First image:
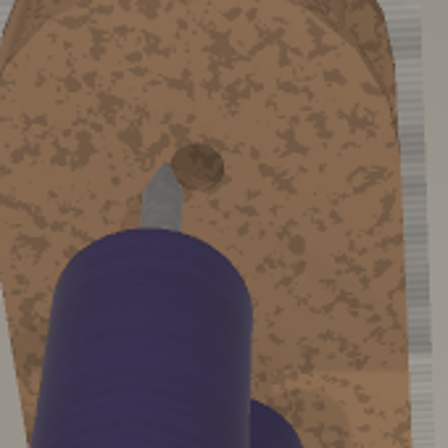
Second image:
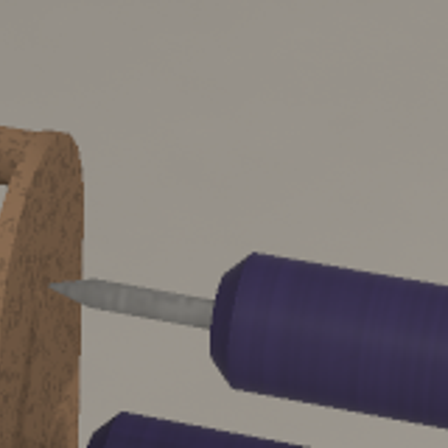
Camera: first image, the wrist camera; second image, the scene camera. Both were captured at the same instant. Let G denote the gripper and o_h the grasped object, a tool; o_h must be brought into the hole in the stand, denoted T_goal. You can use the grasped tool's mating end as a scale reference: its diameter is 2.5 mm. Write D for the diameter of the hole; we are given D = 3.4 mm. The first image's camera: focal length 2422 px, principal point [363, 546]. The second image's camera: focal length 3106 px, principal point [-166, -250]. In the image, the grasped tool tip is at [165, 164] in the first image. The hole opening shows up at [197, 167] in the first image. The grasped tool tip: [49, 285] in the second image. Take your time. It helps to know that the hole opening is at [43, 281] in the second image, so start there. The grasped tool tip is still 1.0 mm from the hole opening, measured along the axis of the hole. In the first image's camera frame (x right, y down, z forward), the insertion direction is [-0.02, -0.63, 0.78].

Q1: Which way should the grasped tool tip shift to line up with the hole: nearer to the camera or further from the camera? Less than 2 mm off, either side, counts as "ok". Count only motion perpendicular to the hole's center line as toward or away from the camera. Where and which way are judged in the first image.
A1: ok
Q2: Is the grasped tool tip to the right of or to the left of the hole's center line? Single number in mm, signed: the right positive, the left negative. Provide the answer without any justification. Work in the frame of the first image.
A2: -1.9
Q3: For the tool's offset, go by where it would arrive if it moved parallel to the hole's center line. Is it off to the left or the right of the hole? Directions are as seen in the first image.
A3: left
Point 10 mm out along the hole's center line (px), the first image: [191, 253]
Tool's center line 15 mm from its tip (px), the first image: [153, 298]
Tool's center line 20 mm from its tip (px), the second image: [284, 328]
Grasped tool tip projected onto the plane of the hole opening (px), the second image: [38, 283]
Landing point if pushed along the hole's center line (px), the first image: [166, 156]
